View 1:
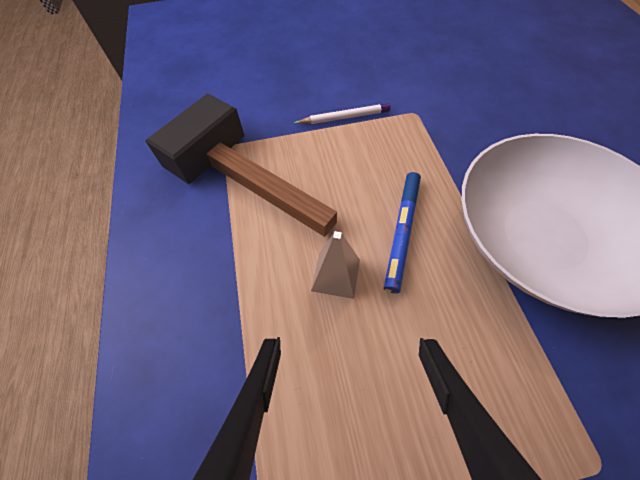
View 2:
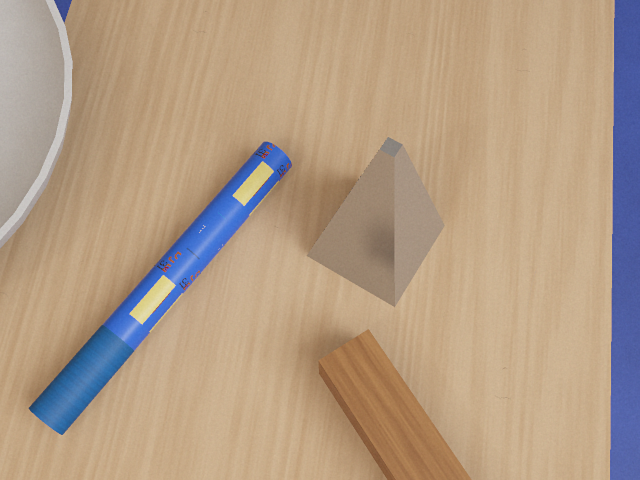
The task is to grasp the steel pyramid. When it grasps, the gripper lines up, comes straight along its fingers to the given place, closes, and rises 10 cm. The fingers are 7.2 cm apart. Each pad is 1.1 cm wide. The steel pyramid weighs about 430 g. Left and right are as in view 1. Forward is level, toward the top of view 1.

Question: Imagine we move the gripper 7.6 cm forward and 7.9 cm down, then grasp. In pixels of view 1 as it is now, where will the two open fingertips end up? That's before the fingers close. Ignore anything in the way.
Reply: (297, 272) and (383, 272)

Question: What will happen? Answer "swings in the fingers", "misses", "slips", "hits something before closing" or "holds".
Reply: misses

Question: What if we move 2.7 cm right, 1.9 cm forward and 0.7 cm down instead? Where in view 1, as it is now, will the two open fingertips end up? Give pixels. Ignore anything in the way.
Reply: (332, 313) and (460, 314)

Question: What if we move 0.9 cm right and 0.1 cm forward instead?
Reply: (297, 344) and (435, 344)

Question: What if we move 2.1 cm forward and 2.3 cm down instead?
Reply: (287, 318) and (405, 318)

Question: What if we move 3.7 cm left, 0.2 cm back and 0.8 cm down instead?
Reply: (214, 353) and (346, 354)

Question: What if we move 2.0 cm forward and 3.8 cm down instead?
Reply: (290, 325) and (400, 326)

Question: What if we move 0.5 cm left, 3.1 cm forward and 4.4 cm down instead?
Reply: (283, 312) and (389, 312)

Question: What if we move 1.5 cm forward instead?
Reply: (282, 317) and (415, 317)

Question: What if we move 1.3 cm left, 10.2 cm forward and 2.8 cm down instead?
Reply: (276, 212) and (372, 211)
